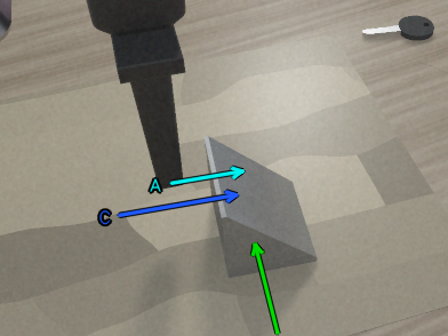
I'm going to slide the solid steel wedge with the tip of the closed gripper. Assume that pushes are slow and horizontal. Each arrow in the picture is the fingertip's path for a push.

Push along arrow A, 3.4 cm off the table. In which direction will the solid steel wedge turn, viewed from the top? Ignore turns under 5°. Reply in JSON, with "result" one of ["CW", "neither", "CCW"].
{"result": "CW"}
